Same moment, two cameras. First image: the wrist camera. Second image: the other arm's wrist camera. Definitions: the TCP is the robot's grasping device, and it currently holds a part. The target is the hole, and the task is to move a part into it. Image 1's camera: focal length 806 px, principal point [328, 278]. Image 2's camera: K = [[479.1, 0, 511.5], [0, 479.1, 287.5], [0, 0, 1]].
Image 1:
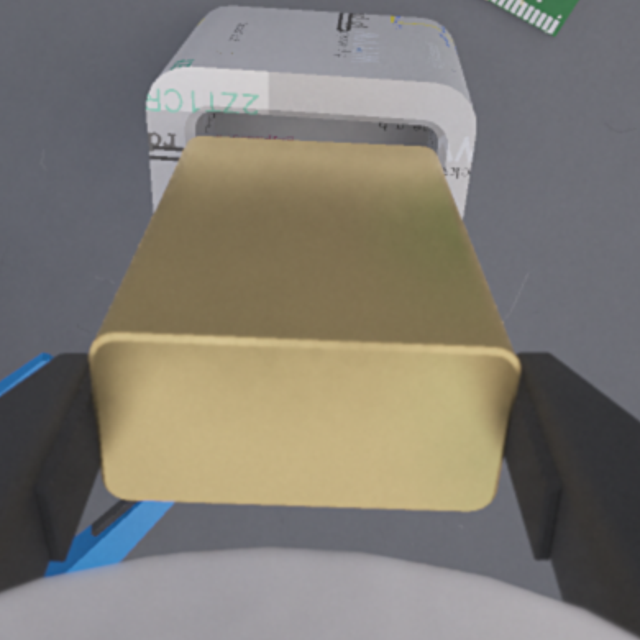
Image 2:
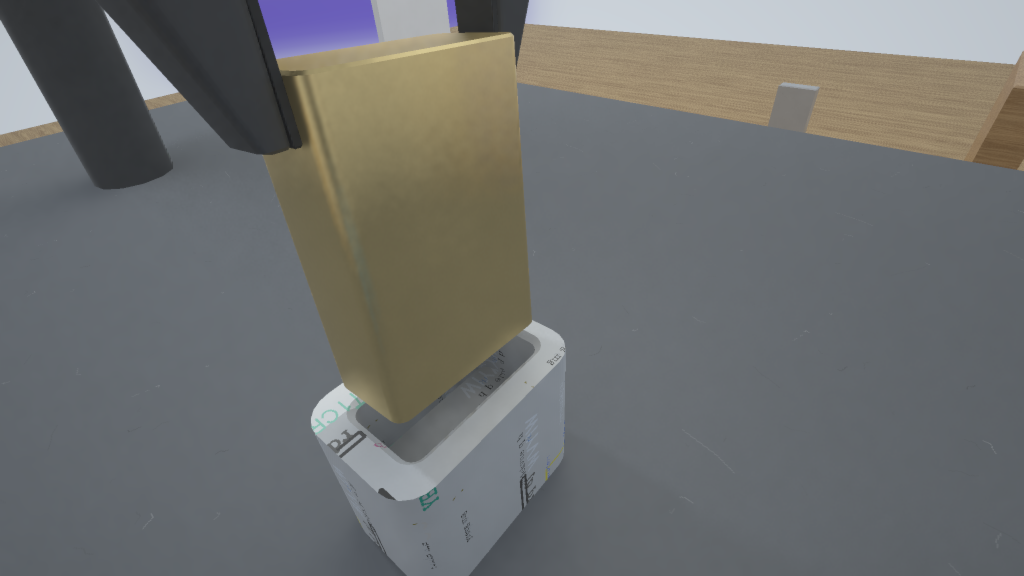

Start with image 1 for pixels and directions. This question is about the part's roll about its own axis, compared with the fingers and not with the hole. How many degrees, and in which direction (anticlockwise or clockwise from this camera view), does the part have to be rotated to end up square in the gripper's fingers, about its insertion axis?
3°, anticlockwise
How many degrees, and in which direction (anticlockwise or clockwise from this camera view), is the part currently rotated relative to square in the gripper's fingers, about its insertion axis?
3°, clockwise
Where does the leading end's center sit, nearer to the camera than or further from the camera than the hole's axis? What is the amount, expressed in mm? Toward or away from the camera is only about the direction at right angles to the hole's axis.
further, 0.1 mm
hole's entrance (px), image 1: [314, 179]
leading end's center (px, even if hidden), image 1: [310, 200]
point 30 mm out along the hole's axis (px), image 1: [303, 241]
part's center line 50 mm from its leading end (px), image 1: [306, 313]
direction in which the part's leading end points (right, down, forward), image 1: [-0.01, -0.46, 0.89]
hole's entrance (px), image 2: [449, 375]
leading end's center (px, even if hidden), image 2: [444, 350]
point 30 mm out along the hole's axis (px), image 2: [434, 299]
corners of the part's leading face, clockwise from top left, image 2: [342, 383], [475, 295], [534, 321], [401, 427]
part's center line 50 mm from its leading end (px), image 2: [413, 189]
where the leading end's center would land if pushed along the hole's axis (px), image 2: [449, 375]
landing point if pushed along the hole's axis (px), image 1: [313, 179]
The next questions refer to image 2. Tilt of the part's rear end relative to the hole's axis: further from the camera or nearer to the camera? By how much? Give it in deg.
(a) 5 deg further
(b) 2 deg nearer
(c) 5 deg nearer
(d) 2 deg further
a
